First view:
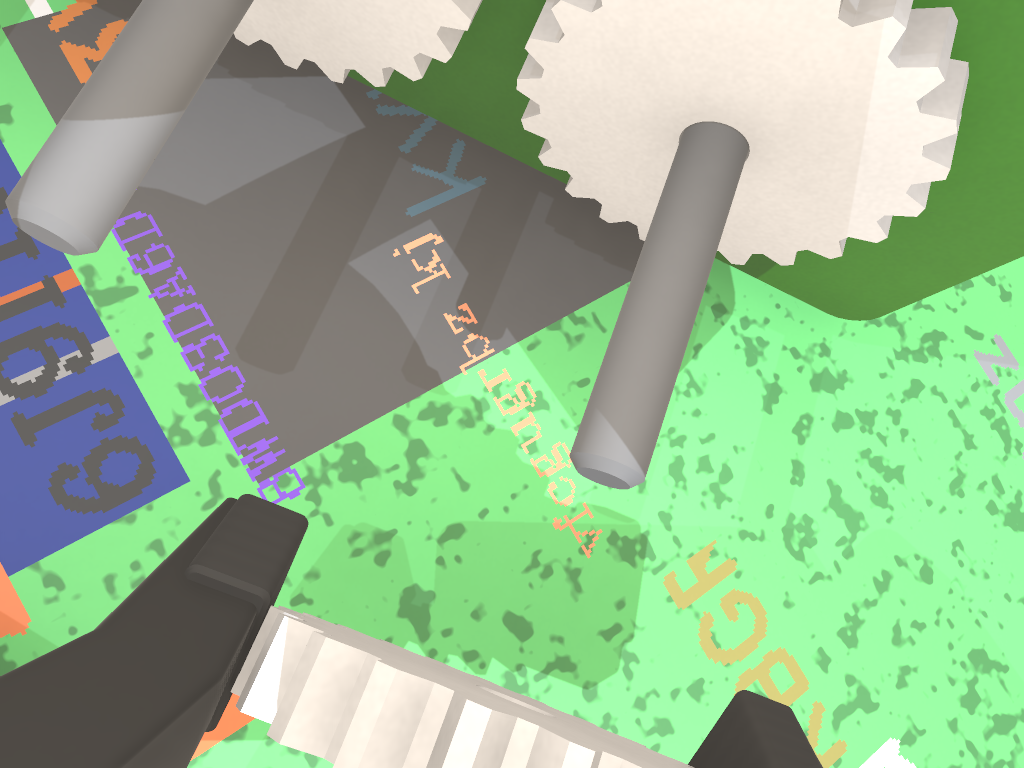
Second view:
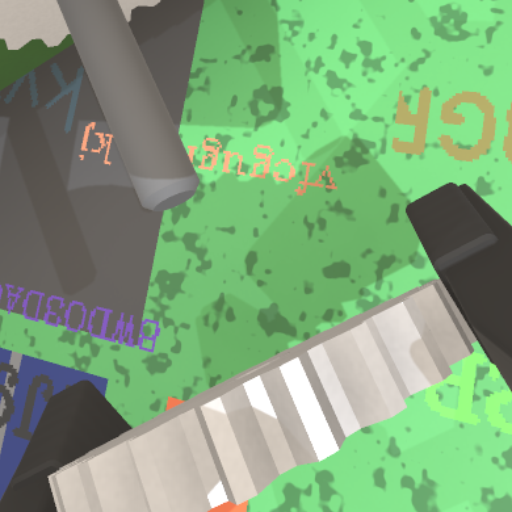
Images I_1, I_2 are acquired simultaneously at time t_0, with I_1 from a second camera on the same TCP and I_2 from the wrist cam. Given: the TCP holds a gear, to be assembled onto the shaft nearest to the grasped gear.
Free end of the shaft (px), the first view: (603, 478)
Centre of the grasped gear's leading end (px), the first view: (516, 701)
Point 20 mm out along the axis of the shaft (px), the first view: (543, 656)
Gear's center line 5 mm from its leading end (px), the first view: (499, 750)
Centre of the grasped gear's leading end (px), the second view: (258, 368)
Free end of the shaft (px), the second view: (174, 201)
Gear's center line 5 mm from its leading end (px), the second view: (274, 405)
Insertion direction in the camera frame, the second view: [-0.44, -0.85, 0.30]
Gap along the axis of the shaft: 25 mm
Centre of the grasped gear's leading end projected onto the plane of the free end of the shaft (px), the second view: (185, 202)
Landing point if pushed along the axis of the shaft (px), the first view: (590, 481)
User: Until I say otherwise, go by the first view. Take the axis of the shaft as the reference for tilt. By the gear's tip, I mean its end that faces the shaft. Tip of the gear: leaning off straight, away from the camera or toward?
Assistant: Away
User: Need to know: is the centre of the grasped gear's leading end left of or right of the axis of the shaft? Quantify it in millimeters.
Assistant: 1 mm left
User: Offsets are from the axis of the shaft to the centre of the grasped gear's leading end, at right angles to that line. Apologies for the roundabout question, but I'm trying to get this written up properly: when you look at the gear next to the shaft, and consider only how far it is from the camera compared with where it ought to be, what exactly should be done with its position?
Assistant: Move it closer to the camera
